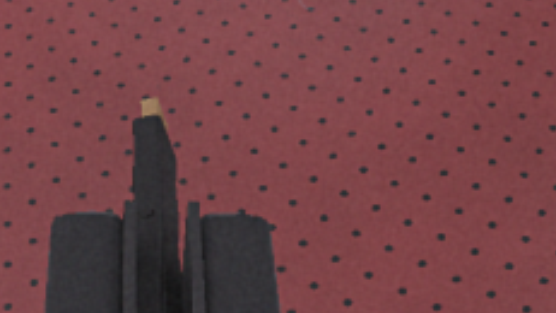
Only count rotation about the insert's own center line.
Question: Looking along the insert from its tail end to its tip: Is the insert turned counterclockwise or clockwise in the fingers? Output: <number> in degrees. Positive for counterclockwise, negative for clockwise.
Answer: 17
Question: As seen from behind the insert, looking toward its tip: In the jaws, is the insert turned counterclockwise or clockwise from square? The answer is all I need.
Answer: Counterclockwise
